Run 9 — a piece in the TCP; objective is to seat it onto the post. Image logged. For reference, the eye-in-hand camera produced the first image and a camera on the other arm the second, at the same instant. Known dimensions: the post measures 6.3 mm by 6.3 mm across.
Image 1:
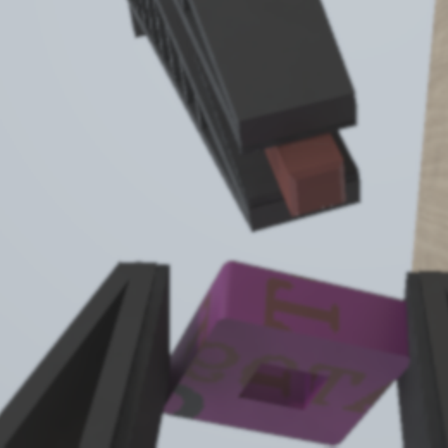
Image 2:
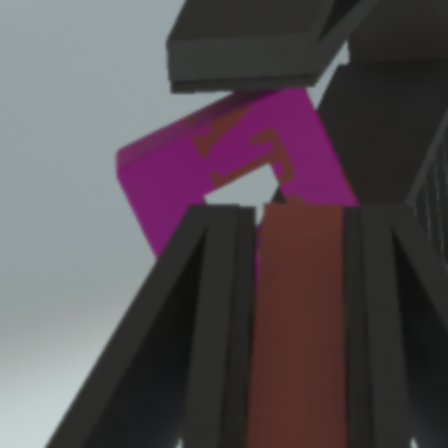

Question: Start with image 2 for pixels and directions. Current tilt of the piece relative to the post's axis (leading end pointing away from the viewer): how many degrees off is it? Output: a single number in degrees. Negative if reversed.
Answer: -19

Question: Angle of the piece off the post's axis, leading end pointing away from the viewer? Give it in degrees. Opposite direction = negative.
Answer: -19

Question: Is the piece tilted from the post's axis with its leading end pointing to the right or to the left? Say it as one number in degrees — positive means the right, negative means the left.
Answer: 9

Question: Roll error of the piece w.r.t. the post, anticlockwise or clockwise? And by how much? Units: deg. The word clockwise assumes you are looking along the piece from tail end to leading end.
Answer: Clockwise, 24°

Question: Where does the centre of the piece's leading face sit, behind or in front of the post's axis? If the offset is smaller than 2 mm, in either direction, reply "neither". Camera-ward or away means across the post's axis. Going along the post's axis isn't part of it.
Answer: Behind

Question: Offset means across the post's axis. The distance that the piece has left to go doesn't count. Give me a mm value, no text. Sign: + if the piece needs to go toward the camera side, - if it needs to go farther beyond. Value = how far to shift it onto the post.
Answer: 7.9

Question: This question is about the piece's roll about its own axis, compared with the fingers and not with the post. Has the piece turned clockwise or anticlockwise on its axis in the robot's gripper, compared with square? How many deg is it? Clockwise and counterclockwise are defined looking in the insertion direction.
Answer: Clockwise, 19°

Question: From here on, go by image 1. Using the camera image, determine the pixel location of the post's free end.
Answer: (319, 191)

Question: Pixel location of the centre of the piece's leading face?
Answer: (286, 328)

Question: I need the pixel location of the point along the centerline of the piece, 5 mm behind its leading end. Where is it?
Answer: (284, 376)

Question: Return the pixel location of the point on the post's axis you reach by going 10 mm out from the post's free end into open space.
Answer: (348, 255)

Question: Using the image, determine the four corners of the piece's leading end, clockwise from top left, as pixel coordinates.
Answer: (226, 256), (411, 299), (337, 390), (168, 355)

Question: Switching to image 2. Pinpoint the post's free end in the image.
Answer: (302, 230)

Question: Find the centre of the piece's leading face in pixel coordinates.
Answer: (250, 213)

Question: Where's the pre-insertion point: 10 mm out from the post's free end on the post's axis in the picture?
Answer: (304, 159)

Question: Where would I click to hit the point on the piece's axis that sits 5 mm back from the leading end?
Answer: (244, 197)

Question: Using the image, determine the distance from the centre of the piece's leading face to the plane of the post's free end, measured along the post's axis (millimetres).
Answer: 12.4 mm

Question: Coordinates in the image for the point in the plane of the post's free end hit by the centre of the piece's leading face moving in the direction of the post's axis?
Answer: (242, 305)

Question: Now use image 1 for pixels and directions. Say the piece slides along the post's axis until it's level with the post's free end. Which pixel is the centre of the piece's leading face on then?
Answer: (255, 243)
